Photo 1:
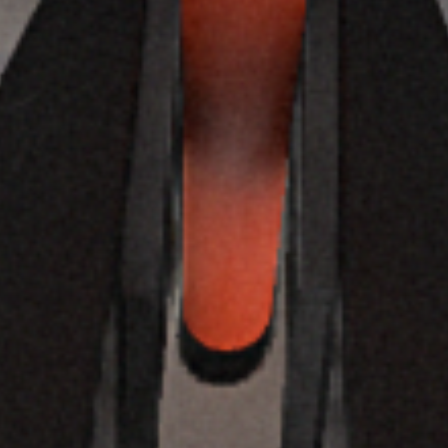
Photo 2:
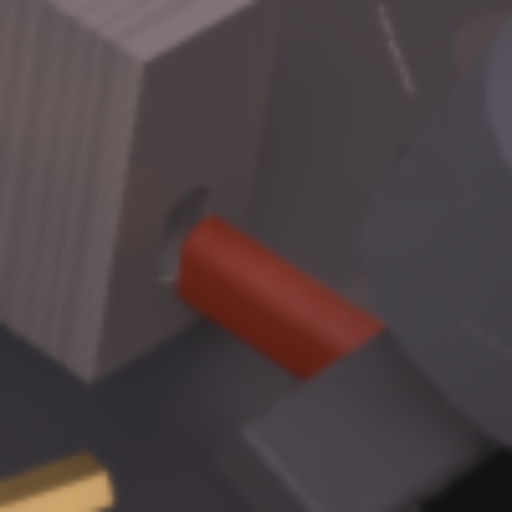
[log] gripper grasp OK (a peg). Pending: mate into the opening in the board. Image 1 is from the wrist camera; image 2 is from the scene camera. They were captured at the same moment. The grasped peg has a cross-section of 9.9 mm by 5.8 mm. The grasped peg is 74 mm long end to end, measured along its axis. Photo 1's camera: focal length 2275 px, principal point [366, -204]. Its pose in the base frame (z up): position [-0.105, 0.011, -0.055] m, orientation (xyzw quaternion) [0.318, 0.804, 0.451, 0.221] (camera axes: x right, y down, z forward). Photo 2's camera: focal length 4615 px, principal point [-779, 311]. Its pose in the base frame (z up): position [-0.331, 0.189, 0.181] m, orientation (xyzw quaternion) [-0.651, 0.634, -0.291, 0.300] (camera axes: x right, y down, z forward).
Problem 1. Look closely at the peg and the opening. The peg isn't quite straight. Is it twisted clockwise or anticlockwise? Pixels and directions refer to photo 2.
anticlockwise

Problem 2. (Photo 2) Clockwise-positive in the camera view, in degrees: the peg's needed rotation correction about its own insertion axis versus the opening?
2.6°

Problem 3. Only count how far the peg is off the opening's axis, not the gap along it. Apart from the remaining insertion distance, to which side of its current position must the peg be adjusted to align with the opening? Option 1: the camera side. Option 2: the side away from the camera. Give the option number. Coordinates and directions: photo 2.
1

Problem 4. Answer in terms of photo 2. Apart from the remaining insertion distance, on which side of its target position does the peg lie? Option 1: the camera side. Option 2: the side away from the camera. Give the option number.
2

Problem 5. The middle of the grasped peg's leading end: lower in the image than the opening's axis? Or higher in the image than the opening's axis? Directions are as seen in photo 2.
Lower

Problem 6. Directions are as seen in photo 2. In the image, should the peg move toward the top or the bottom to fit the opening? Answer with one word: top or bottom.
top
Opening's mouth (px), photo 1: [225, 306]
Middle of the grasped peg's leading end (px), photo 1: [228, 277]
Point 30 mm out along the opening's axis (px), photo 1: [234, 145]
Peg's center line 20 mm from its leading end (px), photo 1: [234, 172]
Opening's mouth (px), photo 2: [183, 235]
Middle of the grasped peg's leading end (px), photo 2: [197, 256]
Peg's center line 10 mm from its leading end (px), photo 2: [277, 309]
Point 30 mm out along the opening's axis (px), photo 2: [430, 397]
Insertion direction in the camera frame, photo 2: [-0.63, -0.51, 0.59]
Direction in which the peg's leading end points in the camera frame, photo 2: [-0.63, -0.51, 0.59]
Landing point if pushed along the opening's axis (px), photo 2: [181, 246]
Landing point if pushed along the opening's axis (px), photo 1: [228, 286]

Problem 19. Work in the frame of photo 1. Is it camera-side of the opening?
No.

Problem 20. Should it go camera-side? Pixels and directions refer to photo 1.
Yes.
